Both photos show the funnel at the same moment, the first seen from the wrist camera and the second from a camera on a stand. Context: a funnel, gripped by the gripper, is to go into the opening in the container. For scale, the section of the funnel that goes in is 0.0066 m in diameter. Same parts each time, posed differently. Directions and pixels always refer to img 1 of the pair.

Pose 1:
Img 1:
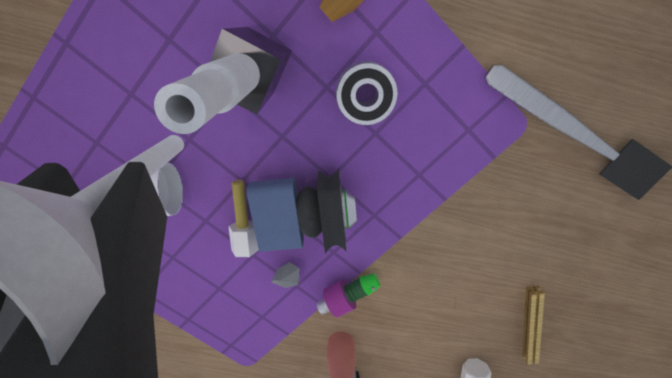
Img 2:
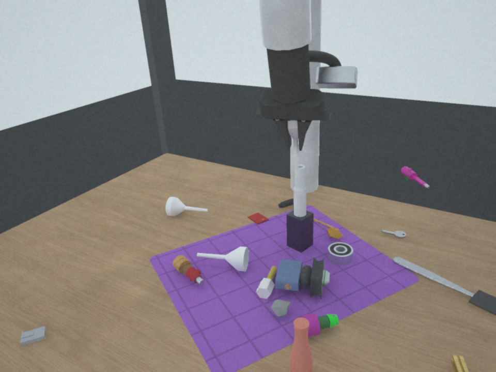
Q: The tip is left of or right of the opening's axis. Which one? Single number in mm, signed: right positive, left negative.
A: -2.5

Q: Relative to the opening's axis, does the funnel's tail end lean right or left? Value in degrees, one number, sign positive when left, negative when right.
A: +2

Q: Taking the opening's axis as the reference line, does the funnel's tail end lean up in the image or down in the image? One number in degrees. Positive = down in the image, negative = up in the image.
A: 0

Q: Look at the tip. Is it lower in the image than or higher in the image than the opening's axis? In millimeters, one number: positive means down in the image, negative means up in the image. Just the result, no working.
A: +9.8
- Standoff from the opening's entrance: 1.7 mm

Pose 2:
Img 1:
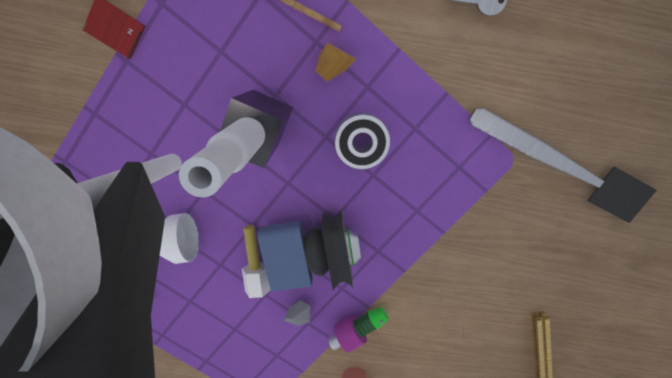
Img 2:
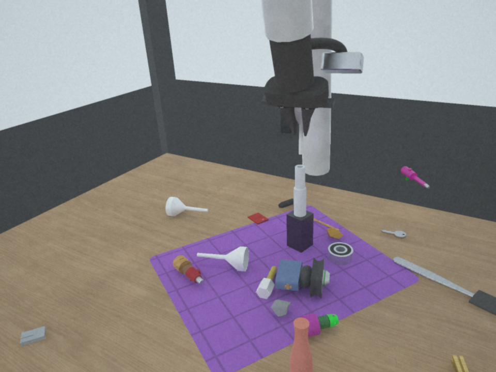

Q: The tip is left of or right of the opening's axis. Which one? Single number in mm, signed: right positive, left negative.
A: -1.7

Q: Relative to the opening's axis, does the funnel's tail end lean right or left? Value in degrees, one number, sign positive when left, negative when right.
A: 0

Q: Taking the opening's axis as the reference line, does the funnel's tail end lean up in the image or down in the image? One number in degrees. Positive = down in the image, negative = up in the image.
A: -5

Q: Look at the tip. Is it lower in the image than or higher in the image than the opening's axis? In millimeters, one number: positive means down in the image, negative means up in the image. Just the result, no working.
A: -9.8
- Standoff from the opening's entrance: 15.8 mm

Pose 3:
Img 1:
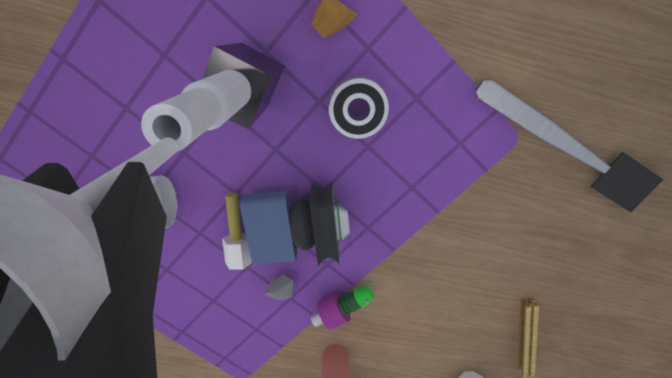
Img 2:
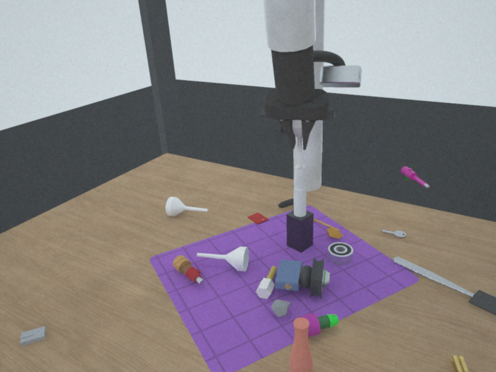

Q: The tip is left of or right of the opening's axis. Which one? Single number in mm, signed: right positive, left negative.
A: +0.4

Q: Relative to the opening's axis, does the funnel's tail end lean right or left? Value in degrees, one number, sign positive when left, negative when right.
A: 0

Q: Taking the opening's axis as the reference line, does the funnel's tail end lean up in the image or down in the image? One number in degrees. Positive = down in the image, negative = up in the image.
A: 0

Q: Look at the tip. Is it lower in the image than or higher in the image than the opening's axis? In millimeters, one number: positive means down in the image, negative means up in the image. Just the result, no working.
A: +4.9
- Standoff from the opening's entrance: 1.4 mm
